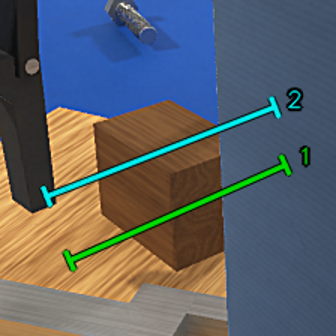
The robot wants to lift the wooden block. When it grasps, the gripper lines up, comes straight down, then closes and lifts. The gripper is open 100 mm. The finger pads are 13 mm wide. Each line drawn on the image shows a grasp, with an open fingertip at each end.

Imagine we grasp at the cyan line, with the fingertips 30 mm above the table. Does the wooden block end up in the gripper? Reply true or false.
true
